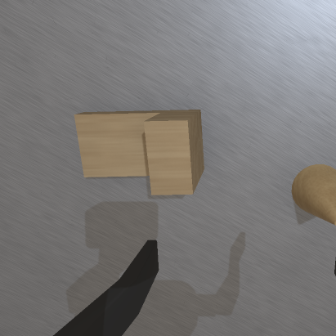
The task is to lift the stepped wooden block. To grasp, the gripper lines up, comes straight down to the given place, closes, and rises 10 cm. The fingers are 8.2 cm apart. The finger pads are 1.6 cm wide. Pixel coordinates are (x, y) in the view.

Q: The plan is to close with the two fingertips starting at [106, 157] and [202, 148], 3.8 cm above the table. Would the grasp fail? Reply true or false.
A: false
